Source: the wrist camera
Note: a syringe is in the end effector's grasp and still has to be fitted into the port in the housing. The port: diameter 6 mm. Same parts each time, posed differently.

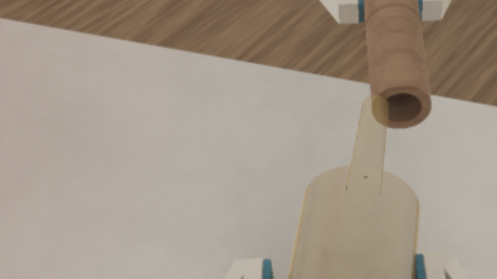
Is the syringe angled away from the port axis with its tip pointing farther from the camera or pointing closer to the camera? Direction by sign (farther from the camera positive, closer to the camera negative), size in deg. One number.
4
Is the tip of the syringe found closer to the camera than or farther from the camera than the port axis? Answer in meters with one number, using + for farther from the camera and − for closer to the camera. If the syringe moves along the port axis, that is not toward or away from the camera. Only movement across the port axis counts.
-0.0017
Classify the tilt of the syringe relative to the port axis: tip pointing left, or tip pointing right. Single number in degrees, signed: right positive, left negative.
8
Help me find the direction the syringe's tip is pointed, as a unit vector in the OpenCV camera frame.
[0.12, -0.74, 0.66]

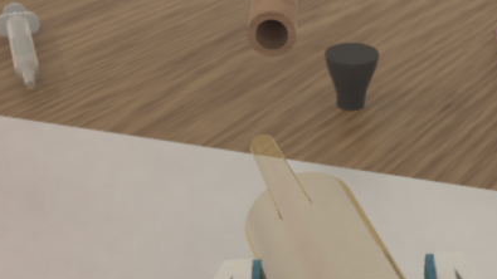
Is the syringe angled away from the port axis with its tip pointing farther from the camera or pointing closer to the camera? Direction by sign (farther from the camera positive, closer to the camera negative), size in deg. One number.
5
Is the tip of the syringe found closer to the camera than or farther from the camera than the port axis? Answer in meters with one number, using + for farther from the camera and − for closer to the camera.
0.0015
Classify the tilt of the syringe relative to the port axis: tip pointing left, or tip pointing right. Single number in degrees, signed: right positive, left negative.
-17
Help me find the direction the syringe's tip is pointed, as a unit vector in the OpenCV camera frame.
[-0.32, -0.55, 0.77]
